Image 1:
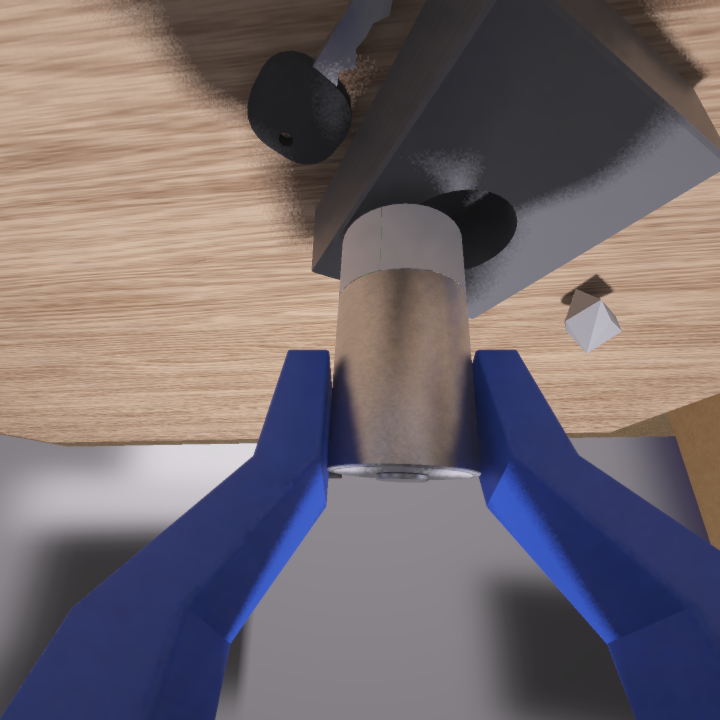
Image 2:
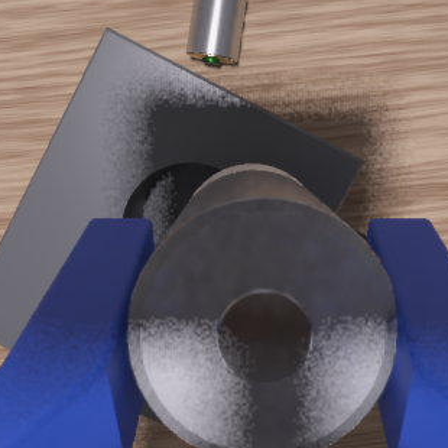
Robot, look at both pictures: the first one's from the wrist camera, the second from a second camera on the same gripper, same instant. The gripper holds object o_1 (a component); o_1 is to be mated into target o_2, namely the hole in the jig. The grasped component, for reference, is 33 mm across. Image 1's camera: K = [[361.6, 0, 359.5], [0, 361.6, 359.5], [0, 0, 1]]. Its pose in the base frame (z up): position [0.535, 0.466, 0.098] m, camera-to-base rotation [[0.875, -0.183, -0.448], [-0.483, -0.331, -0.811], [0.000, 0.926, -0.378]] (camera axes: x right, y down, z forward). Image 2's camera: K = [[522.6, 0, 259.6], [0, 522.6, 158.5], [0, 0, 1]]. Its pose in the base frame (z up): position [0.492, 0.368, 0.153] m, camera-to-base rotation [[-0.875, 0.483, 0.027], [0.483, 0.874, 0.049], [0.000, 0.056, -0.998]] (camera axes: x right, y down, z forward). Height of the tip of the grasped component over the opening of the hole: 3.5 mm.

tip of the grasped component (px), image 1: (401, 248)
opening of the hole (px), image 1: (453, 237)
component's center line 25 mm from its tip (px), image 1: (401, 327)
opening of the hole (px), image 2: (190, 231)
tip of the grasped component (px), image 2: (251, 233)
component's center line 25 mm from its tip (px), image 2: (255, 259)
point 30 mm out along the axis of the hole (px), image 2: (168, 262)
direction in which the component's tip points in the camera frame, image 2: [-0.04, -0.06, 1.00]
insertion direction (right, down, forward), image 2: [0.00, -0.06, 1.00]
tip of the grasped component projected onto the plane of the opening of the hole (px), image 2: (252, 230)
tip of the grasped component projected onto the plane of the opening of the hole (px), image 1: (400, 238)

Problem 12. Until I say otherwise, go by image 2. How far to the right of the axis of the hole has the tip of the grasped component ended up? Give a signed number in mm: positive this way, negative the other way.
15.0

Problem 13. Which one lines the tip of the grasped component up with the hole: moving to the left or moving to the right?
left

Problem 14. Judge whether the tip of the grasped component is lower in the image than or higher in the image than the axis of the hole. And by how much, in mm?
higher, 0.2 mm

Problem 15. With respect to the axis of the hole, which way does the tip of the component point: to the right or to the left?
left

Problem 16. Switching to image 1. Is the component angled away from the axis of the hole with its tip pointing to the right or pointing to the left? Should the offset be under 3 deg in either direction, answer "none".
none
